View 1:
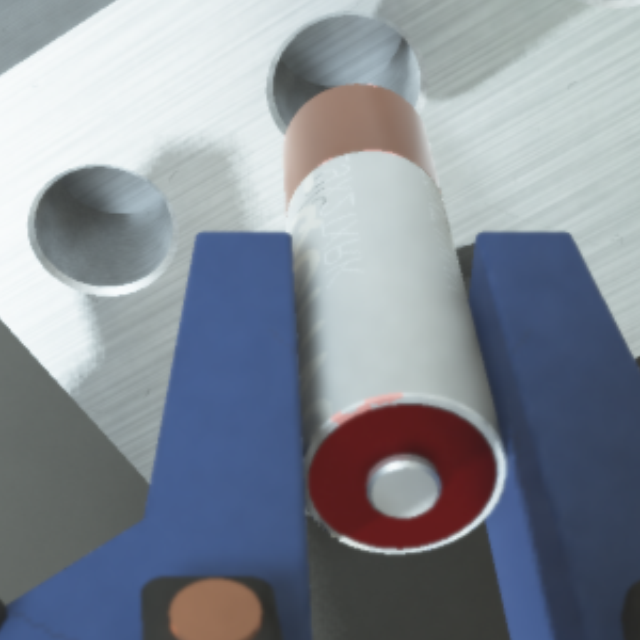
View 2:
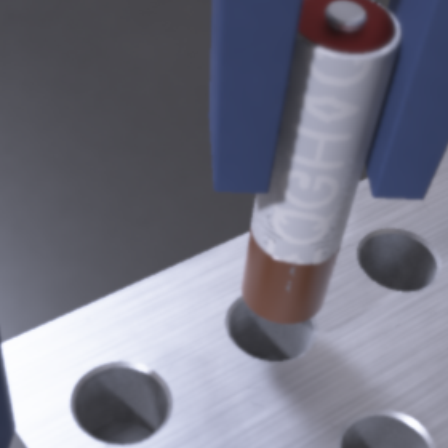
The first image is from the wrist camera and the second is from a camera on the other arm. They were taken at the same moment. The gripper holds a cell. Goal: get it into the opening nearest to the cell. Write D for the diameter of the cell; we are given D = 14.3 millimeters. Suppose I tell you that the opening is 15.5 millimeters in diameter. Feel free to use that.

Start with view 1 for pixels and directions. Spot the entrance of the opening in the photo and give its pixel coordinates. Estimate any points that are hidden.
x=346, y=88

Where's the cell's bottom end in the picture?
x=355, y=149

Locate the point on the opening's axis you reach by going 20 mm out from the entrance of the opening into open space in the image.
x=359, y=178

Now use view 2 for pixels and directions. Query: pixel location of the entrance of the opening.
x=271, y=324

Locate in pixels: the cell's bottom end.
x=282, y=292

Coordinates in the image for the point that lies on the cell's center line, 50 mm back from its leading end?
x=344, y=21

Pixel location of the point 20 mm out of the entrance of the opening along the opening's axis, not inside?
x=289, y=246

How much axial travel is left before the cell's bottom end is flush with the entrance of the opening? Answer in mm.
10.7 mm

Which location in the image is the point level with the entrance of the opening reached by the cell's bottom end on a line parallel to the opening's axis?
x=273, y=332

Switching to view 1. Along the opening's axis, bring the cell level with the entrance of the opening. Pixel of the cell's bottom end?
x=348, y=103

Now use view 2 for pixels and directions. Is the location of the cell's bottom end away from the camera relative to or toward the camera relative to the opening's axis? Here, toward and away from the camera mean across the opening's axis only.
toward

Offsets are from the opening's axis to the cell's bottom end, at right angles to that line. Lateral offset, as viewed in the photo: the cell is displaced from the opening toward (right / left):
Right

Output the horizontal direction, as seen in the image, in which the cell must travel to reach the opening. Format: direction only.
left
